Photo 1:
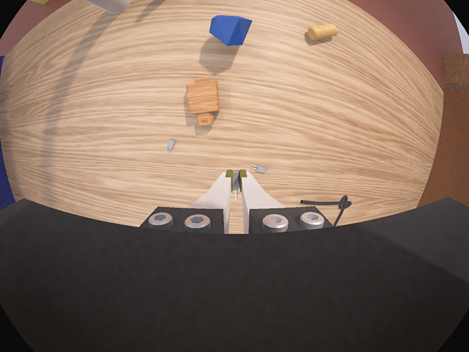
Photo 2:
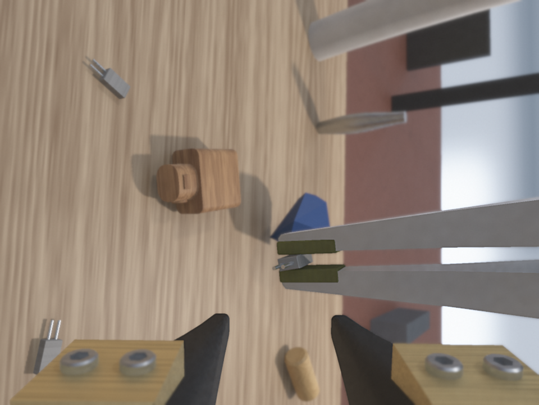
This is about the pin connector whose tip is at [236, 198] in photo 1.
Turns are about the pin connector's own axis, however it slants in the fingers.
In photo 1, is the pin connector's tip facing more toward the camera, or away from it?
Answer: Away
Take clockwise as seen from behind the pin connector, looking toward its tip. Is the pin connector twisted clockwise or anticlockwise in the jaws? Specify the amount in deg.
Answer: Clockwise, 8 deg
